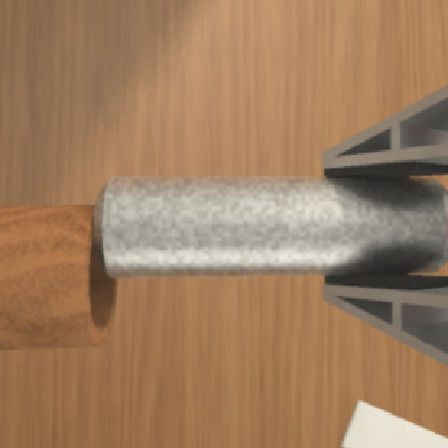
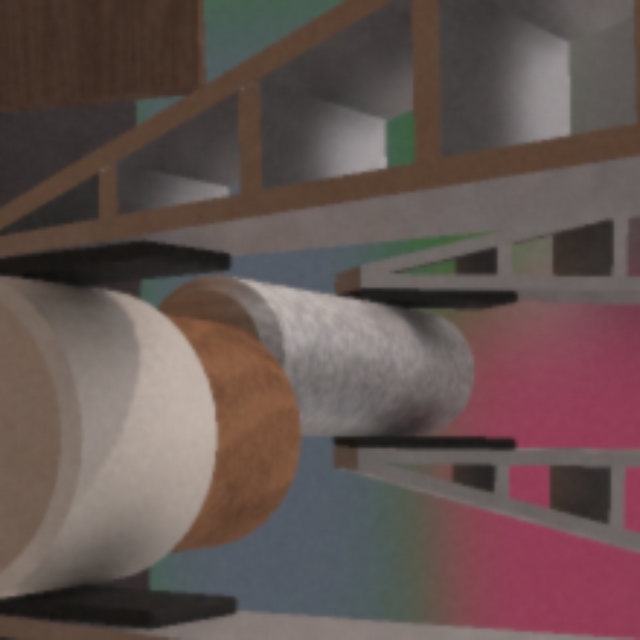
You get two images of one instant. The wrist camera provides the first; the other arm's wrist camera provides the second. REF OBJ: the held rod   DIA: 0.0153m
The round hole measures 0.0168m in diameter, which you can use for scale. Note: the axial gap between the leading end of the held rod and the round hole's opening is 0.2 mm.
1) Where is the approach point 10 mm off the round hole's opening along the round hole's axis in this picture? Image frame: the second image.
(248, 432)
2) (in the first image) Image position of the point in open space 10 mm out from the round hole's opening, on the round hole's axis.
(171, 274)
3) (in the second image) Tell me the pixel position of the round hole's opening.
(197, 433)
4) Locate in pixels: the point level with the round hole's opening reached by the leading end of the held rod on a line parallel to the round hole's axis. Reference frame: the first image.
(102, 227)
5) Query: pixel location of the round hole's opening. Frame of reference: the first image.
(102, 275)
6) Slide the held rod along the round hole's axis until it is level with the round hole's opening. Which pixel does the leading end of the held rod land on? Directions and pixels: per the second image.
(201, 355)
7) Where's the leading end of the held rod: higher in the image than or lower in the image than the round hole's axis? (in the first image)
higher
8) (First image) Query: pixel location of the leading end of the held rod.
(103, 227)
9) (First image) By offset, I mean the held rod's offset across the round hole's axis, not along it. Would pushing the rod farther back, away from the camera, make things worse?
No
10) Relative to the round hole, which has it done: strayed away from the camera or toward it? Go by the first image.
toward
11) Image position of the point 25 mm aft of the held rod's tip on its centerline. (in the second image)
(320, 365)
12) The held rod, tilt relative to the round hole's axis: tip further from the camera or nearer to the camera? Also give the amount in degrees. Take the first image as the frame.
0°
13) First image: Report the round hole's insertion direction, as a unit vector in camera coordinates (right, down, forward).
[-0.99, 0.00, -0.13]
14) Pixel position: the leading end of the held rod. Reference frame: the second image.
(202, 356)
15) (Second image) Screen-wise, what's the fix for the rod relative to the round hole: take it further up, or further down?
Take it further down on the screen.
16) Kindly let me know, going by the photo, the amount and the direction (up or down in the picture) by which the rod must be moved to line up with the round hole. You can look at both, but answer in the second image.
Down, 7.2 mm
